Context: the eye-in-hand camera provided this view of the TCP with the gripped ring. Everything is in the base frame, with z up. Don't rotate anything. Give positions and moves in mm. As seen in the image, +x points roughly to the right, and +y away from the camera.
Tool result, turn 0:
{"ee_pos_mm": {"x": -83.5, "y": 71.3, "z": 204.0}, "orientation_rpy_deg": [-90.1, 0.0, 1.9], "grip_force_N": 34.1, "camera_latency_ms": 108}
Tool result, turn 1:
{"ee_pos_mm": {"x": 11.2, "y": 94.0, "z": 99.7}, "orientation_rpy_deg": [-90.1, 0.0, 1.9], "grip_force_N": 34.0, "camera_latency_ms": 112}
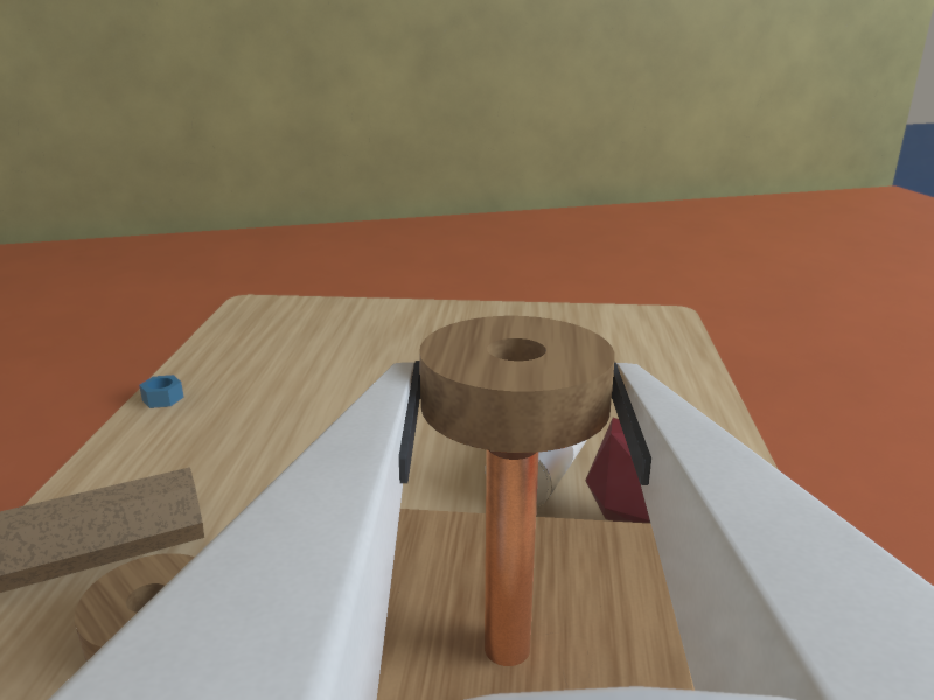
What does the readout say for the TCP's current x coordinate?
11.2
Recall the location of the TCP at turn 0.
{"x": -83.5, "y": 71.3, "z": 204.0}
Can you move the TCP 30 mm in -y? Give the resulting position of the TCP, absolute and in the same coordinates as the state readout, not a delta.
{"x": 11.2, "y": 64.0, "z": 99.7}
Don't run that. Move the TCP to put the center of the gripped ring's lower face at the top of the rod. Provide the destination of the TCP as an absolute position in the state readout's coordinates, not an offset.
{"x": 11.0, "y": 95.8, "z": 89.1}
